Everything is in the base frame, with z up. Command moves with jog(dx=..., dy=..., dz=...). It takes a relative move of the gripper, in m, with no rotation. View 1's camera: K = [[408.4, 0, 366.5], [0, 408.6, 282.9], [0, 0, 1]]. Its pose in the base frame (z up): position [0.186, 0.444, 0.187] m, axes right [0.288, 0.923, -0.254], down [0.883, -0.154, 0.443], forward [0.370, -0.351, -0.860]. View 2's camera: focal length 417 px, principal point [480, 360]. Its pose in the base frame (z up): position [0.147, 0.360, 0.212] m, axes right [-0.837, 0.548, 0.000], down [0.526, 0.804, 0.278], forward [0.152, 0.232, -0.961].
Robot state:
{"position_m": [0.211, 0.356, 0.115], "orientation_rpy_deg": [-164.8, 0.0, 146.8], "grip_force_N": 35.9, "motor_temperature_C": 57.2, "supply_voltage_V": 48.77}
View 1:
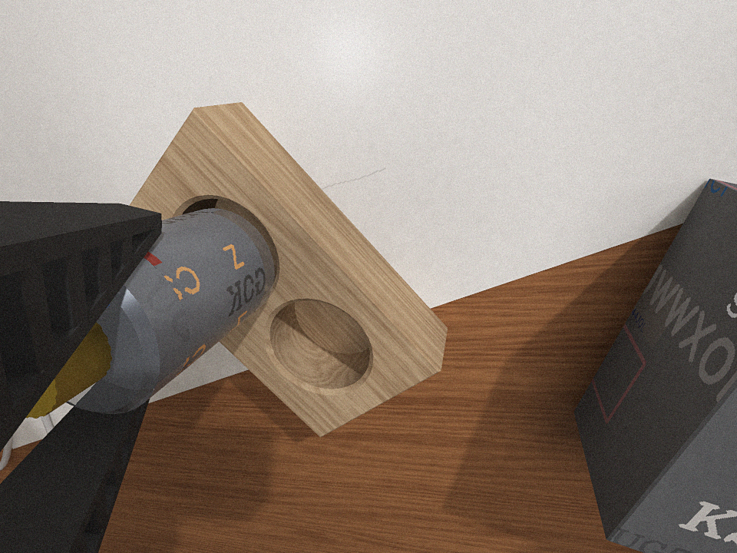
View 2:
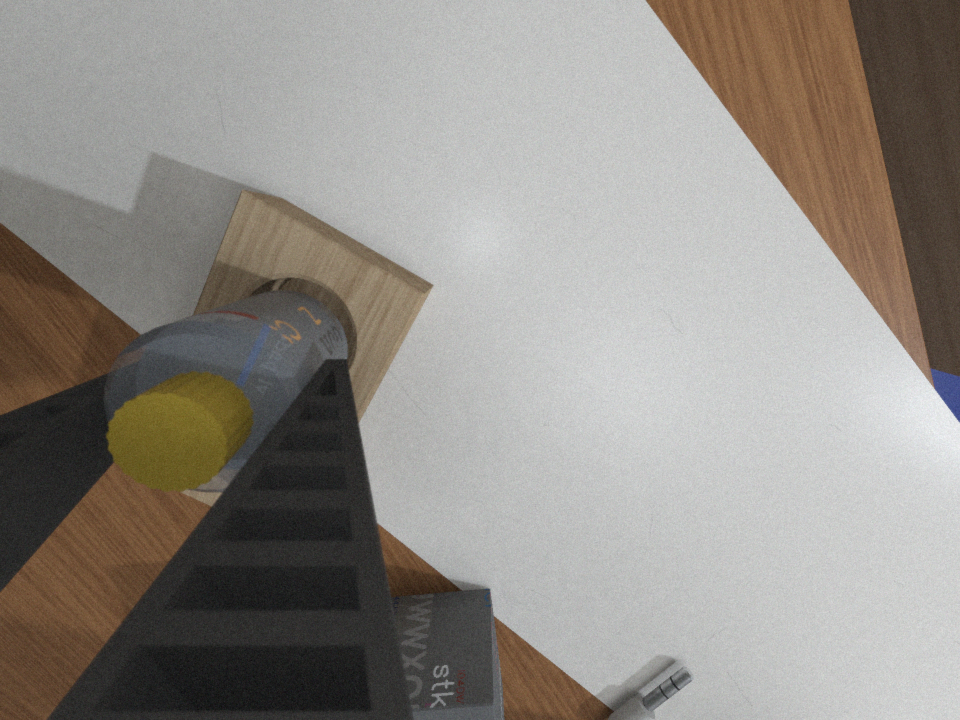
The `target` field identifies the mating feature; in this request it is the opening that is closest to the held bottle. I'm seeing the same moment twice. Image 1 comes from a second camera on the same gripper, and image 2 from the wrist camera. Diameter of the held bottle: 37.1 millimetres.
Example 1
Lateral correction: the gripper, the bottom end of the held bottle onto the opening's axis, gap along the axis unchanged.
jog(dx=-0.002, dy=-0.002, dz=0.000)
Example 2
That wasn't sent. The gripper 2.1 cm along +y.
jog(dx=0.000, dy=0.021, dz=0.000)
